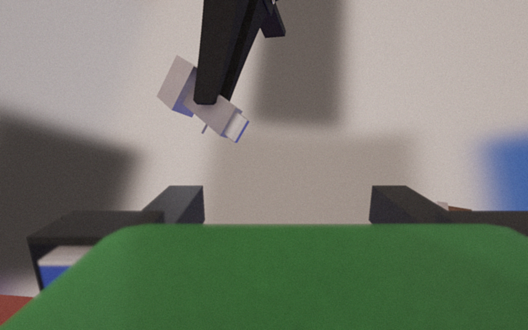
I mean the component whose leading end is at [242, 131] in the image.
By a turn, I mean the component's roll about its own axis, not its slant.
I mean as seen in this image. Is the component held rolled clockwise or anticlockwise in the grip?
anticlockwise
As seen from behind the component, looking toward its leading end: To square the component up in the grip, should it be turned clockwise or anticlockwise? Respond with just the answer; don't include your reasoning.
anticlockwise
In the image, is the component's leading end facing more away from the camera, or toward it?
toward
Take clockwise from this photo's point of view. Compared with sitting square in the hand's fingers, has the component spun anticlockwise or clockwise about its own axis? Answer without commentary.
anticlockwise
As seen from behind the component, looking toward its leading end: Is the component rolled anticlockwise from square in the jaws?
no
